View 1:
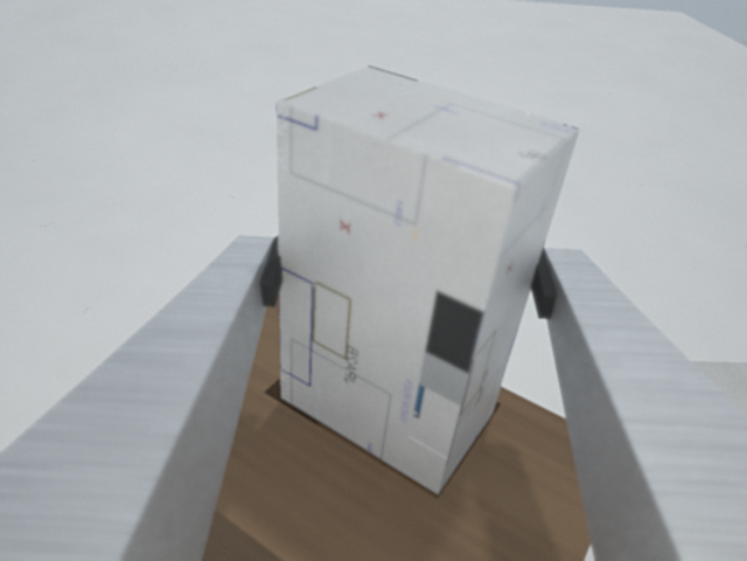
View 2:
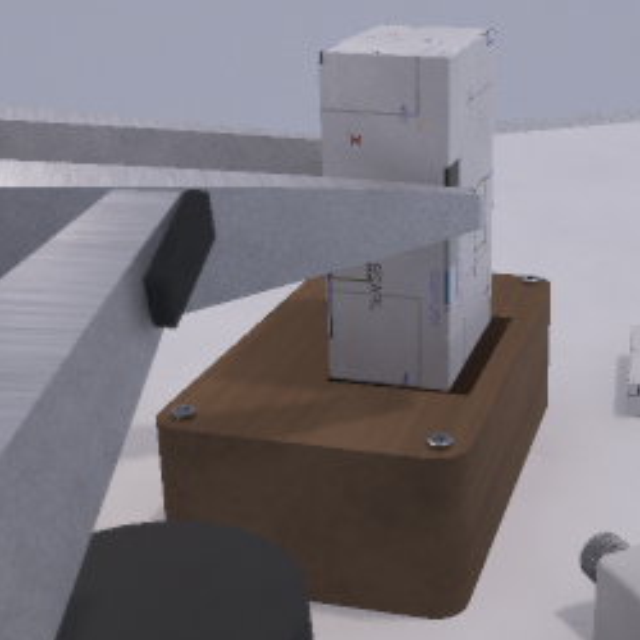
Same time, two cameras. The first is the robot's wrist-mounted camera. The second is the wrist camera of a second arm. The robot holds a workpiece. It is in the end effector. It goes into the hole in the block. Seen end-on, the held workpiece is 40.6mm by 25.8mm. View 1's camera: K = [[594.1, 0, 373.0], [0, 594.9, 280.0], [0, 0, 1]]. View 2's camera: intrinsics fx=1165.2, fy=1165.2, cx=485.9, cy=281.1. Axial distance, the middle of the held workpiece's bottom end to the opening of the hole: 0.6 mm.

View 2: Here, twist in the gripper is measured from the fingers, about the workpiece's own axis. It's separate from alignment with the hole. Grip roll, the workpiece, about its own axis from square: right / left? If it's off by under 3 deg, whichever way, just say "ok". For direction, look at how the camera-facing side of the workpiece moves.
Left
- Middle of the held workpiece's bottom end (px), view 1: x=387, y=405
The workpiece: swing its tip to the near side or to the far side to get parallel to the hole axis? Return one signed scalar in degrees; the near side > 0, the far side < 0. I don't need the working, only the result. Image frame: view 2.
0
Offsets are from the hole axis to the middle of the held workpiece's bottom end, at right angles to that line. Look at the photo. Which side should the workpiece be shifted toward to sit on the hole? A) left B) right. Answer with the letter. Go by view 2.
B
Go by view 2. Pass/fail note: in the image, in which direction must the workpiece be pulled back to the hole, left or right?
Right
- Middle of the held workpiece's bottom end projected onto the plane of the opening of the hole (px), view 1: x=387, y=407
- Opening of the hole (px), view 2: x=425, y=347
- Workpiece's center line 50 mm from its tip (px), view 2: x=413, y=128
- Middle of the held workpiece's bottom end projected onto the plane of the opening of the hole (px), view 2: x=415, y=350
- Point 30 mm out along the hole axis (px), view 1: x=396, y=297
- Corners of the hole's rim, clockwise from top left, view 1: x=263, y=392, x=343, y=322, x=501, y=403, x=437, y=499
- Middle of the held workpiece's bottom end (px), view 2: x=415, y=347
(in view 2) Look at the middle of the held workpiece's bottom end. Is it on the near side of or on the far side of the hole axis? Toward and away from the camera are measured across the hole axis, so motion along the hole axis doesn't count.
Near side
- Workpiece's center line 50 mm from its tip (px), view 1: x=414, y=216
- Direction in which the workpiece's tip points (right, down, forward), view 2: [-0.01, 0.94, 0.34]
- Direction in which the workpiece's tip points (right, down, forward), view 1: [-0.08, 0.79, 0.60]
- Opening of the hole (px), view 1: x=383, y=398
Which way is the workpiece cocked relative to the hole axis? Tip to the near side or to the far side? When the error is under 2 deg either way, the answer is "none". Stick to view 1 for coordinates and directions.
none
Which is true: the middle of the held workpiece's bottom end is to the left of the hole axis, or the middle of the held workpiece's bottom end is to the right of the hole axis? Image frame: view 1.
Right
